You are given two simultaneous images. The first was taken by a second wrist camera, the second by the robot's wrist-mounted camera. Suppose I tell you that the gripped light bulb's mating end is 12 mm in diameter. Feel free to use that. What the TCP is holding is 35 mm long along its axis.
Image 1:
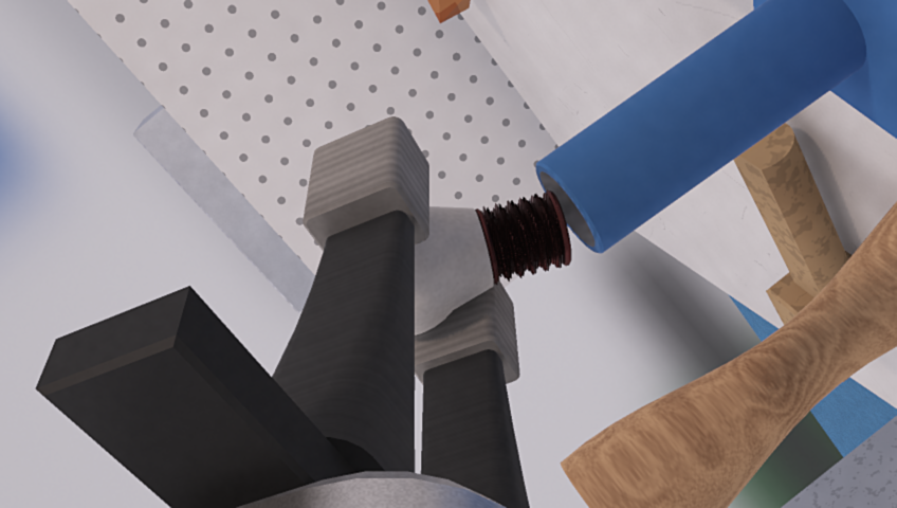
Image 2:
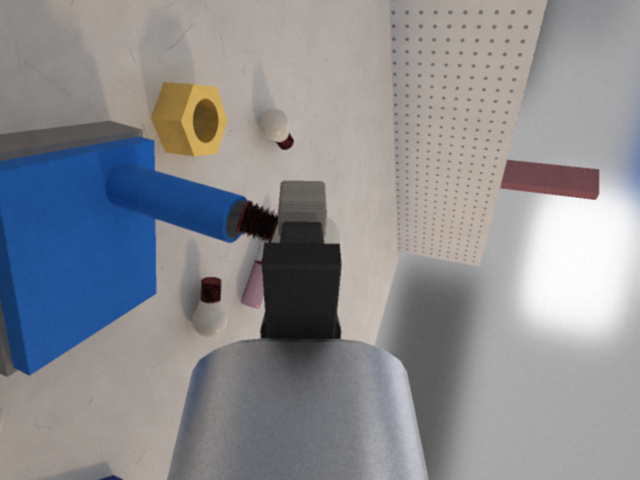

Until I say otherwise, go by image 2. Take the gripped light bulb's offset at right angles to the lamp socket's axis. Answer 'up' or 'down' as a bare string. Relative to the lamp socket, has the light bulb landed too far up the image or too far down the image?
up

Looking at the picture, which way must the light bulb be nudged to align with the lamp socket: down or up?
Down

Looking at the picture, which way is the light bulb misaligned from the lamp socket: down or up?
Up

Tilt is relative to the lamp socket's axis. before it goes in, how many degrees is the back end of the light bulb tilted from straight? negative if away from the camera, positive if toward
-20.6°

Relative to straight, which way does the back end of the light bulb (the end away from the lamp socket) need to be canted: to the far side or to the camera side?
Camera side

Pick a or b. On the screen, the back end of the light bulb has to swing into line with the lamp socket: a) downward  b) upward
b

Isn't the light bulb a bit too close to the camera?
Yes

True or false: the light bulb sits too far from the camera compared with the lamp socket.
False

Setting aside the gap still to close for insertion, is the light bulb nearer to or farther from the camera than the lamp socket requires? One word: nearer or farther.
nearer
